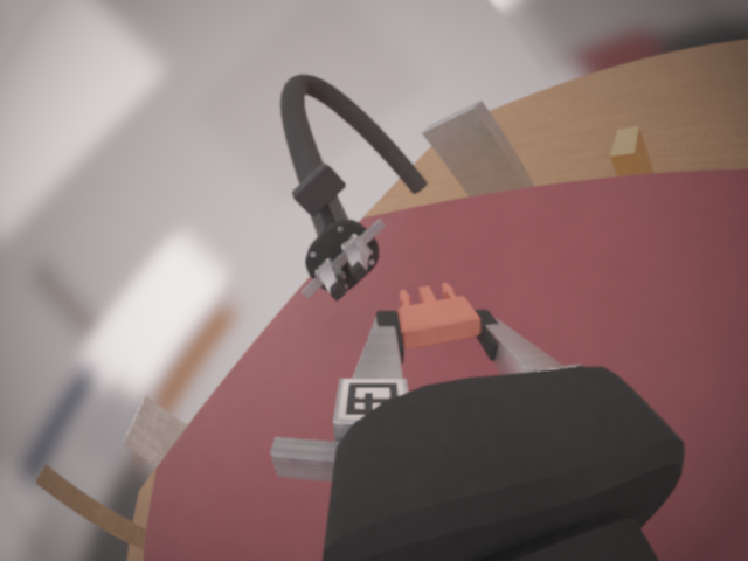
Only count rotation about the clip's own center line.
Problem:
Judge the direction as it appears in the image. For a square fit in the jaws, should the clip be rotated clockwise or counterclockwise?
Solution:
Clockwise
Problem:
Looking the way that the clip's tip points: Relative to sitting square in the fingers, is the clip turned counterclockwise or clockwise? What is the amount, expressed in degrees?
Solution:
Counterclockwise, 10°
